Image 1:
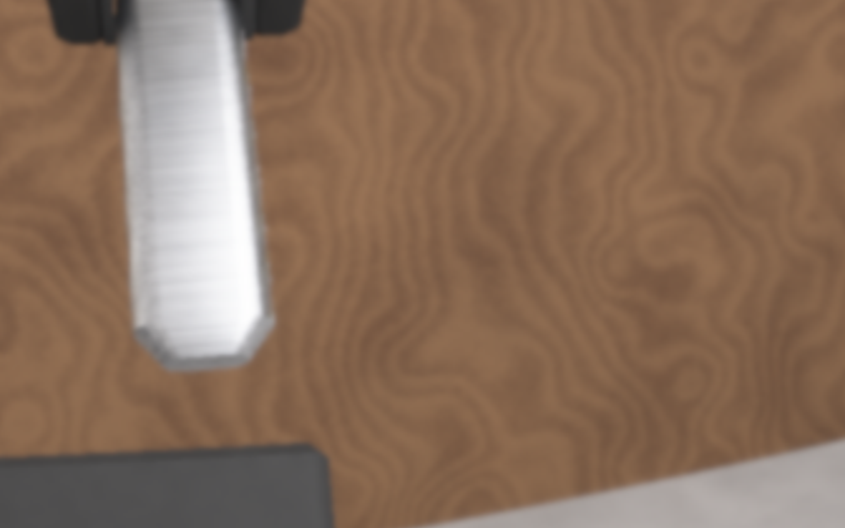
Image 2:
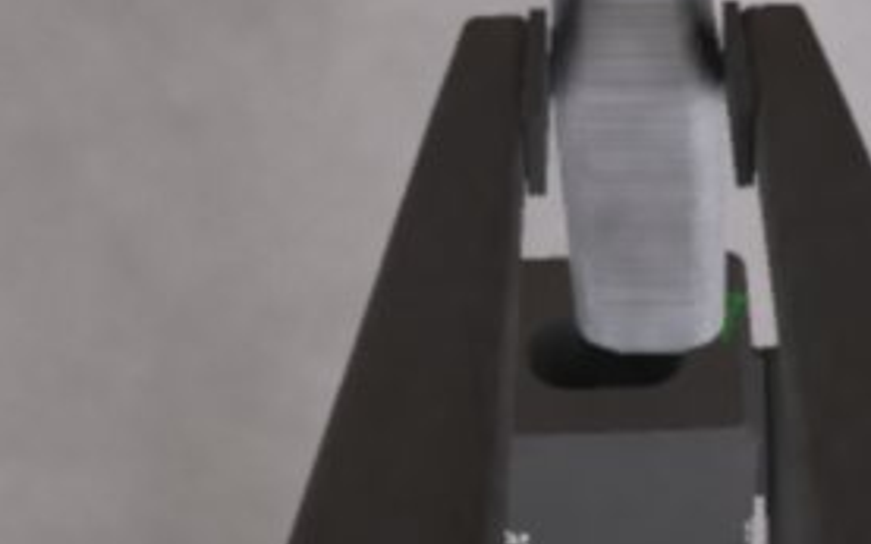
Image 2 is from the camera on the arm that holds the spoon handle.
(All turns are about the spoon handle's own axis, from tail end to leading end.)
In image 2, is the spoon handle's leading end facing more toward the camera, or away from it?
Away
